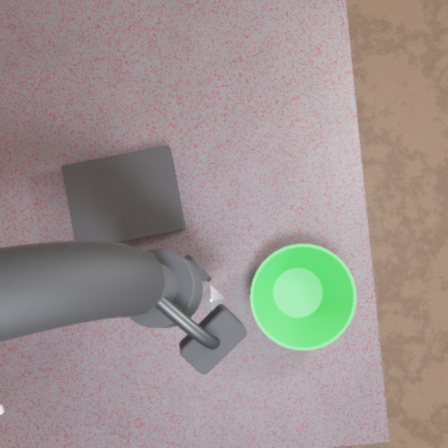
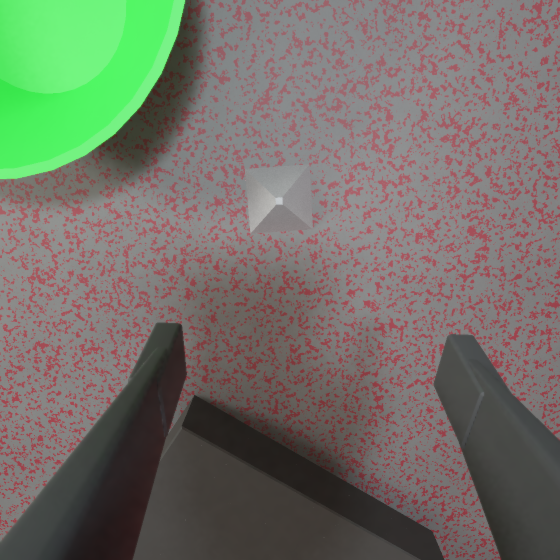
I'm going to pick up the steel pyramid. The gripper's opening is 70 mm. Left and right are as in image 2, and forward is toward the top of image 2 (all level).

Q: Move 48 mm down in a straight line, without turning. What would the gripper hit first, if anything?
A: Nothing
